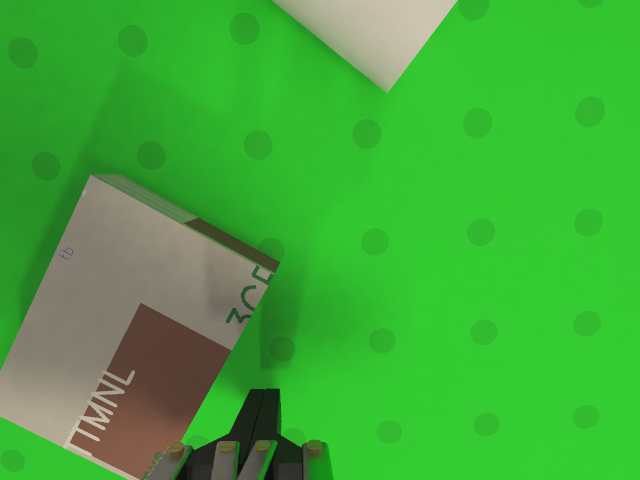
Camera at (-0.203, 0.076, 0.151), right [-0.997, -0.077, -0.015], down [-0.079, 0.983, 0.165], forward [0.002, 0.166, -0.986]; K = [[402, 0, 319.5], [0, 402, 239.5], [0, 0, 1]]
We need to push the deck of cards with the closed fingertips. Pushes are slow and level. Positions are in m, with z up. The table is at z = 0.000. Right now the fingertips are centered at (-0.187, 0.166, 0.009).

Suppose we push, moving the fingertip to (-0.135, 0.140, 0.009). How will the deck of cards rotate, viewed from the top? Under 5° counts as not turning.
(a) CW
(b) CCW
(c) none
c

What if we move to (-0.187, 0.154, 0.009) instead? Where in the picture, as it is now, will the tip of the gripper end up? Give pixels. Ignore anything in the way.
(267, 377)

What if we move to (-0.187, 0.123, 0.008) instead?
(272, 299)

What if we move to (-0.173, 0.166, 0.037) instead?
(208, 452)
